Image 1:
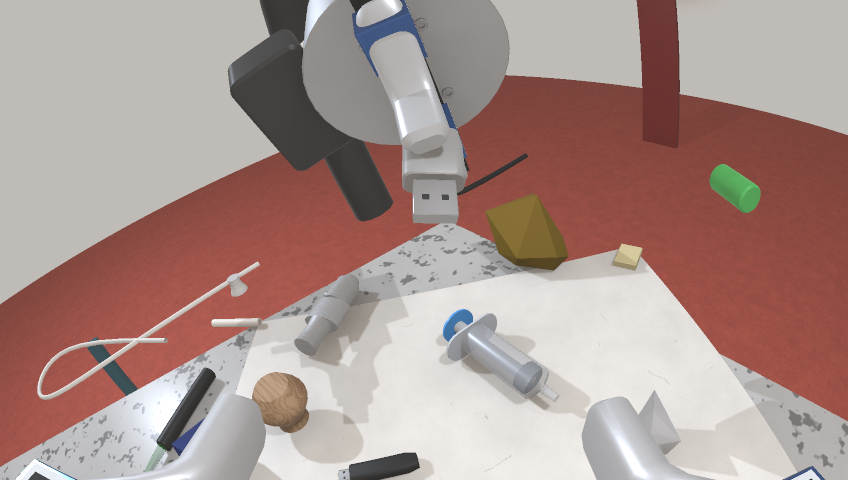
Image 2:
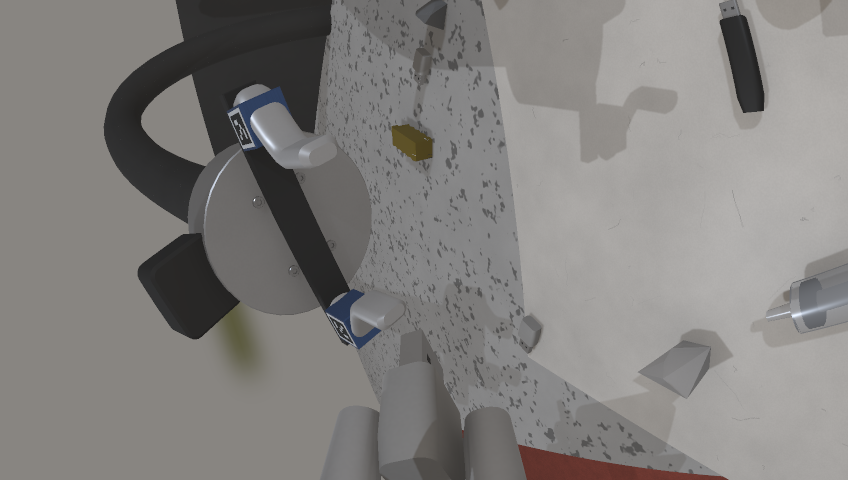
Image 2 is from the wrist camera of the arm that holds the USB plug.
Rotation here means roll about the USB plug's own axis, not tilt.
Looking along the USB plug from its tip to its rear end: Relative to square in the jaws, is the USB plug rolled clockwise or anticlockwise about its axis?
clockwise

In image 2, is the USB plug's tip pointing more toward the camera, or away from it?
away
